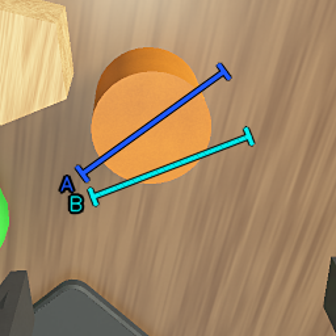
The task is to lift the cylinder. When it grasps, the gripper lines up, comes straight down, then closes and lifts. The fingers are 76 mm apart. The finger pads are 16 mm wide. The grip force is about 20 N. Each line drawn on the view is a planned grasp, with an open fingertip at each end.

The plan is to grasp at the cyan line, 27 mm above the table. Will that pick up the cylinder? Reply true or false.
false
